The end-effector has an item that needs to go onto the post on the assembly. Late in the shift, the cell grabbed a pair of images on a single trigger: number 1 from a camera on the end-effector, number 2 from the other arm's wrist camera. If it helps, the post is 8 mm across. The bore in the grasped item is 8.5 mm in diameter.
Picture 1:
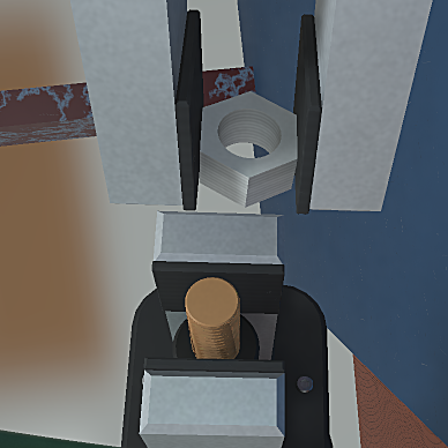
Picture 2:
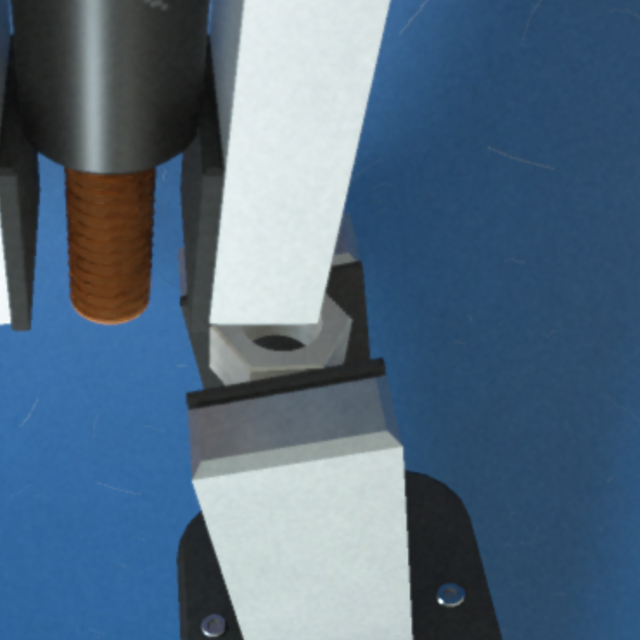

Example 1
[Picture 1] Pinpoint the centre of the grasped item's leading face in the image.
[245, 165]

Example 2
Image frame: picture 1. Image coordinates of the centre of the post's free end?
[212, 301]

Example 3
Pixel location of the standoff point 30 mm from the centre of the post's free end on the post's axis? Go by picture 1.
[201, 179]

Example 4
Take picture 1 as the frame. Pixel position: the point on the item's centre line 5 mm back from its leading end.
[248, 142]

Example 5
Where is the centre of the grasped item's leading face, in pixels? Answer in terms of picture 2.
[281, 320]

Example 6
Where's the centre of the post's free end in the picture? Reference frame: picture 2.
[110, 298]

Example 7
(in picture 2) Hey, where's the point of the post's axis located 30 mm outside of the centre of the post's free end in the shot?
[110, 486]

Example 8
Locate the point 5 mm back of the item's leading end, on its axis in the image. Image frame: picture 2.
[277, 352]

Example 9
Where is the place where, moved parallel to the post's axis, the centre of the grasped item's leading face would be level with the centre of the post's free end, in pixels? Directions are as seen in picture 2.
[290, 268]

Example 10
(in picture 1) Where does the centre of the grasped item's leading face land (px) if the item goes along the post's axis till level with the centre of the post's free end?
[245, 193]

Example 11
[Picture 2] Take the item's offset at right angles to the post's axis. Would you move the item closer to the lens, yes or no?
Yes

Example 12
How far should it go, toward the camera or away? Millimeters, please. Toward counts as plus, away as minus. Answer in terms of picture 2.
+6 mm

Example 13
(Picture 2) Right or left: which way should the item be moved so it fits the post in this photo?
left

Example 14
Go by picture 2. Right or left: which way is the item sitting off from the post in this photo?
right

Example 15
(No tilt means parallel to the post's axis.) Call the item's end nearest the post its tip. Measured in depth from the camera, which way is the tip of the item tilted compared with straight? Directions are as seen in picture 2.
Toward the camera

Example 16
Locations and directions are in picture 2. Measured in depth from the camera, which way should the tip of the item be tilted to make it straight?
Away from the camera

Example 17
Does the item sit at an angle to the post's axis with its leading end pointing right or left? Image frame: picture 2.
Left
